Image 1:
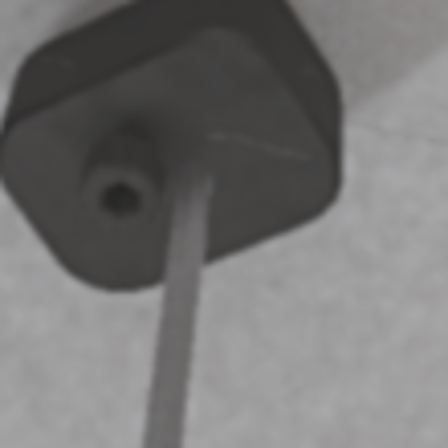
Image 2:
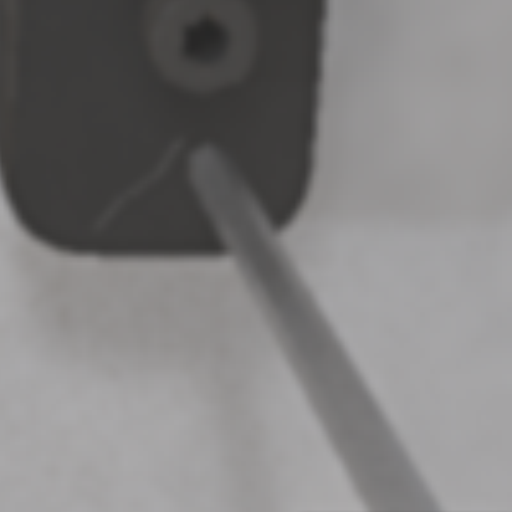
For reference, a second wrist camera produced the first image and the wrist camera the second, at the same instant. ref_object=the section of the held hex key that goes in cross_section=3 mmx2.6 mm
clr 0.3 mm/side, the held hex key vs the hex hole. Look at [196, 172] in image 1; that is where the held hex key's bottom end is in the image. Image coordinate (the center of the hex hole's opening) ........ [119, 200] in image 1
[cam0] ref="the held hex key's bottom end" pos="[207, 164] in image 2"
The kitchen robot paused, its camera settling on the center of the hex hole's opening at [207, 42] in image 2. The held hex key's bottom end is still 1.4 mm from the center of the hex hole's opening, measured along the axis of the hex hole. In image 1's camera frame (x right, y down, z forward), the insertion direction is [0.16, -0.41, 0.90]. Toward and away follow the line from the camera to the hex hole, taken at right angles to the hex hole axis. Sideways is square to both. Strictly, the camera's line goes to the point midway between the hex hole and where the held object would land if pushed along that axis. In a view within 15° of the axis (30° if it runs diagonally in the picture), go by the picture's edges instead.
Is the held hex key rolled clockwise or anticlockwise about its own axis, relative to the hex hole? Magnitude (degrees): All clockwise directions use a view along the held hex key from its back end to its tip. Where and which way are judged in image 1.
Unclear from this view: probably between 3° clockwise and 26° anticlockwise. A closer look or another angle would help.
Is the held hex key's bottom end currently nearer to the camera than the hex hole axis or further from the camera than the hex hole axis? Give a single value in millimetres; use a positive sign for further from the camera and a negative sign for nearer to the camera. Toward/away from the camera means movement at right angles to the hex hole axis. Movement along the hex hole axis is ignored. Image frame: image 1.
-5.3
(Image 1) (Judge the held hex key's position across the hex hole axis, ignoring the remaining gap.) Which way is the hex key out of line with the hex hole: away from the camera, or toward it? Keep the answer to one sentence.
It is out of line toward the camera.
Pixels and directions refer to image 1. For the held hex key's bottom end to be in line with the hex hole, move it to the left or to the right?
Left
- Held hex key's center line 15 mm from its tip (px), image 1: [182, 287]
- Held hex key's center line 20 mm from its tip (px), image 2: [272, 279]
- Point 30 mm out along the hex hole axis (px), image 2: [314, 202]
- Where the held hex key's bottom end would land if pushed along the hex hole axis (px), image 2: [203, 157]
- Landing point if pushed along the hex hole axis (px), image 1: [197, 162]
